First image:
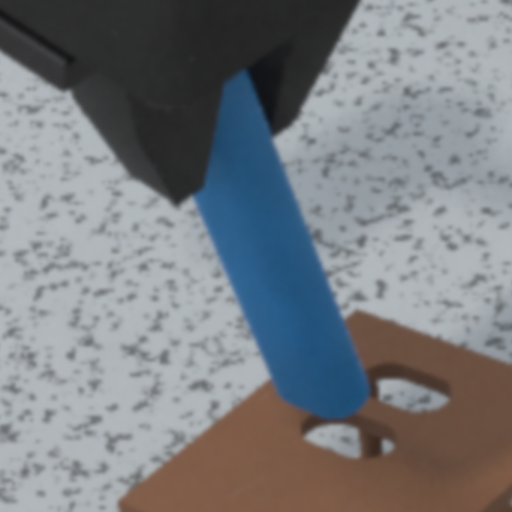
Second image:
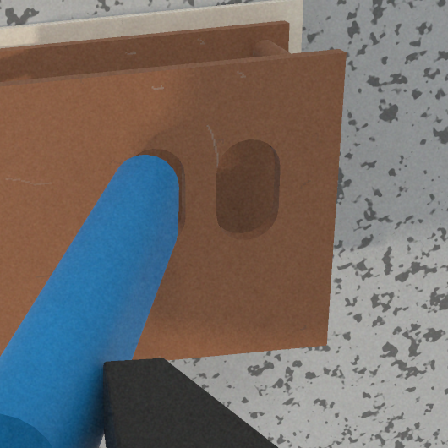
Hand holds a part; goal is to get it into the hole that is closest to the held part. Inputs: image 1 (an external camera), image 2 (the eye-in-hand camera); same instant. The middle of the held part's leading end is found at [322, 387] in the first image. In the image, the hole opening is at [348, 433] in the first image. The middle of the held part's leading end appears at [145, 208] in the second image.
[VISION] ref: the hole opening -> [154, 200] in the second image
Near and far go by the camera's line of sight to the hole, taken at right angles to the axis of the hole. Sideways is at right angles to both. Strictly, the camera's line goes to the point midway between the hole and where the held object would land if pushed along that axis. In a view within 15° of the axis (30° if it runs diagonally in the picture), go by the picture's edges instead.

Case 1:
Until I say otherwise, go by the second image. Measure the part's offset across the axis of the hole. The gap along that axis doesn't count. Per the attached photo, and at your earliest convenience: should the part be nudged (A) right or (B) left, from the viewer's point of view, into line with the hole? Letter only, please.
A
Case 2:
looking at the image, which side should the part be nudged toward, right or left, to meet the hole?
right
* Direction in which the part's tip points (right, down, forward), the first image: [0.24, 0.52, 0.82]
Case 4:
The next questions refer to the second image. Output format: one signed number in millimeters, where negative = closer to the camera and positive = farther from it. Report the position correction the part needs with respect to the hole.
3.9
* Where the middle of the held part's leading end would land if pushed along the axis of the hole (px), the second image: [136, 187]
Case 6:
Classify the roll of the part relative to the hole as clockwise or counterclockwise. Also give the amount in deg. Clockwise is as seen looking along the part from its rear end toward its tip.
Clockwise, 2°
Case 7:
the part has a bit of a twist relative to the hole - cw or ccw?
cw
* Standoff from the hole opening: 11.9 mm
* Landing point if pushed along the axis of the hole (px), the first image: [327, 437]
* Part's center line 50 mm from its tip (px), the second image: [85, 331]
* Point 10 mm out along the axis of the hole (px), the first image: [345, 391]
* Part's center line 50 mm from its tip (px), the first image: [250, 213]
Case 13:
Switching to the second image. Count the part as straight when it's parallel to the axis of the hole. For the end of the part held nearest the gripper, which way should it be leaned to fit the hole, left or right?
right
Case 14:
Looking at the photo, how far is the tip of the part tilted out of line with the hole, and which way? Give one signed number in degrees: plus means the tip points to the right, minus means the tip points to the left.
17°
